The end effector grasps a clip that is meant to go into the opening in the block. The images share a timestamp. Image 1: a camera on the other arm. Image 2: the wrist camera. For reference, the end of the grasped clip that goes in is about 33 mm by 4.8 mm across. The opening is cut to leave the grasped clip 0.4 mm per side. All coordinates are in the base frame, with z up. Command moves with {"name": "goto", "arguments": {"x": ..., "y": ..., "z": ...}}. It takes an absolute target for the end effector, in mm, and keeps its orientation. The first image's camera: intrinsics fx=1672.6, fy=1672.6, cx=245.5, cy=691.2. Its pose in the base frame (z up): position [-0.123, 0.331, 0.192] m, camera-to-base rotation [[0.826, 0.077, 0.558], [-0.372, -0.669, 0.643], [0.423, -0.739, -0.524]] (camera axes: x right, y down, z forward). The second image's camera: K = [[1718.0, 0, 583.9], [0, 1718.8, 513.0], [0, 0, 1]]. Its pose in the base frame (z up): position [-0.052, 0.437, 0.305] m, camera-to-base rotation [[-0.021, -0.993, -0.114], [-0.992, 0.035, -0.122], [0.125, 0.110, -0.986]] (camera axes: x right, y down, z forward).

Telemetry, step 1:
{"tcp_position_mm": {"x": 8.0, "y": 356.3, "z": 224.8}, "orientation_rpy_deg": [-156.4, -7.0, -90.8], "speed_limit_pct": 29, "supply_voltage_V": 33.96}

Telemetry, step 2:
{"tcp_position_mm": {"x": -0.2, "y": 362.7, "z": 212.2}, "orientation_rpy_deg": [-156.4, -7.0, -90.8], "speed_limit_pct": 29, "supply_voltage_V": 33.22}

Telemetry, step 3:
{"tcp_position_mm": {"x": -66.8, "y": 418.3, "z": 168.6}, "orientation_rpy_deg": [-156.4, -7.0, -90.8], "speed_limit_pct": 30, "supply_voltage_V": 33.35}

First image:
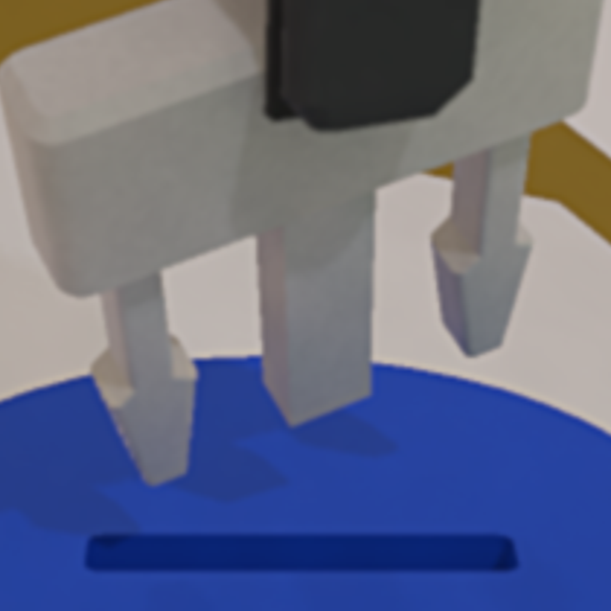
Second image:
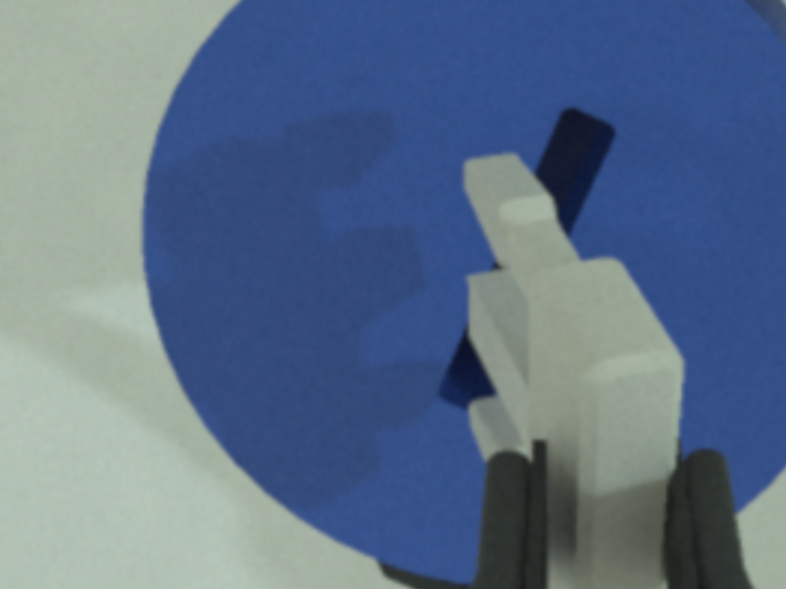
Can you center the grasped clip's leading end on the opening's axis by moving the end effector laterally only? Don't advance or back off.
{"name": "goto", "arguments": {"x": -68.6, "y": 416.5, "z": 168.2}}

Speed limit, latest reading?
30%

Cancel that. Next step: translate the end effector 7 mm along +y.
{"name": "goto", "arguments": {"x": -66.8, "y": 425.3, "z": 168.6}}

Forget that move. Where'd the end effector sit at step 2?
{"x": -0.2, "y": 362.7, "z": 212.2}
